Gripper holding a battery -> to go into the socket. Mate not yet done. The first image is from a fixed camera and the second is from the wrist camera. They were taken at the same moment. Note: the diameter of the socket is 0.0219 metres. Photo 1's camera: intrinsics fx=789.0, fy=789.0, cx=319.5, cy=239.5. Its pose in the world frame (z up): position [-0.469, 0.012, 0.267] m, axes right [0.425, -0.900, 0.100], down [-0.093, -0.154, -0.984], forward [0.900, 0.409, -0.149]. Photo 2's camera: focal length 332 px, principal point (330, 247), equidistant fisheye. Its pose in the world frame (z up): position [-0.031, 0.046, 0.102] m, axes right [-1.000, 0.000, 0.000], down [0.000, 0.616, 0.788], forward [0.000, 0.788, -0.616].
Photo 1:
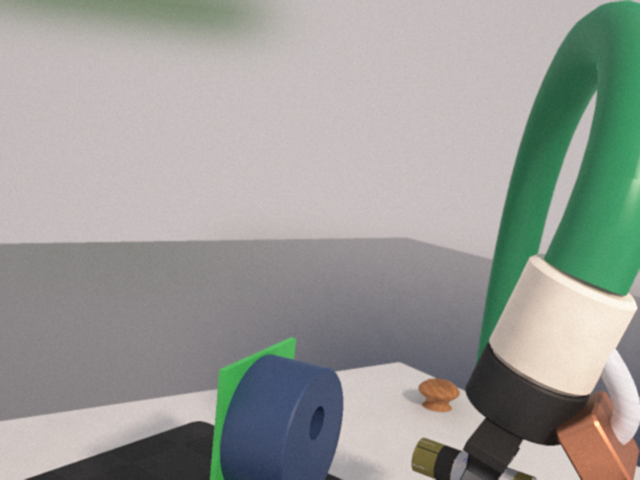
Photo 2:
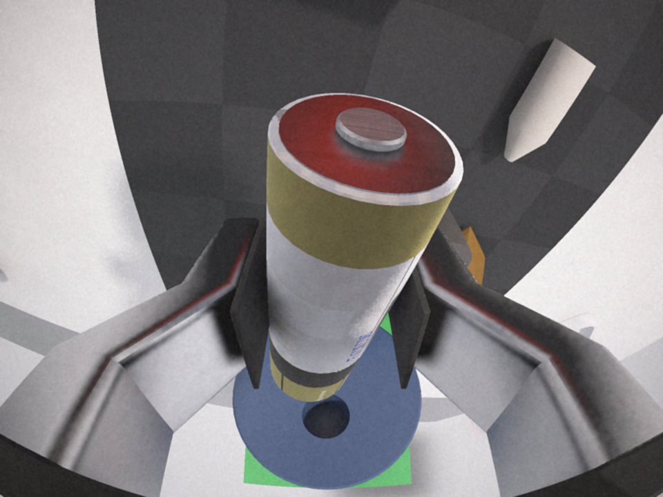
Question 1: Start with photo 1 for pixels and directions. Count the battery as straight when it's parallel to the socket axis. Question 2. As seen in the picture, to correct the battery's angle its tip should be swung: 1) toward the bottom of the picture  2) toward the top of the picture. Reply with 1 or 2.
1

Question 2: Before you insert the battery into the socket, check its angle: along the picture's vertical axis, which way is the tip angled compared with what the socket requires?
Up

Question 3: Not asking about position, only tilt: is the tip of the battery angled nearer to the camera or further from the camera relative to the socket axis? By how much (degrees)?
Further, 7 degrees

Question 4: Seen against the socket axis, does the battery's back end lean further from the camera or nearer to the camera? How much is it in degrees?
Nearer, 7 degrees

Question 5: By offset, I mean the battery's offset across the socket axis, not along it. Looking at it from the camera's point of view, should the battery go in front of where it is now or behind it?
front
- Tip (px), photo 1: (418, 454)
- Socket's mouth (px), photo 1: (316, 422)
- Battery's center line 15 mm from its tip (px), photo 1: (441, 462)
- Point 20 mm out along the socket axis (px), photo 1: (345, 430)
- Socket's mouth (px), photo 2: (325, 415)
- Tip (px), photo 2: (309, 365)
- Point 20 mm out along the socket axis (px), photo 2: (325, 408)
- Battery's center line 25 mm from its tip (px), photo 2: (319, 326)
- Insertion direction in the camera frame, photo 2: [0.00, 0.62, 0.79]
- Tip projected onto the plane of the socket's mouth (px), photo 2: (317, 408)
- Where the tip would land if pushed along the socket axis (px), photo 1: (319, 426)

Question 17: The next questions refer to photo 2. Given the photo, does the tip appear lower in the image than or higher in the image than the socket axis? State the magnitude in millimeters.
Higher, 3 mm

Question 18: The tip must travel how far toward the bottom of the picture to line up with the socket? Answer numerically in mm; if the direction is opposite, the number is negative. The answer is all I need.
3
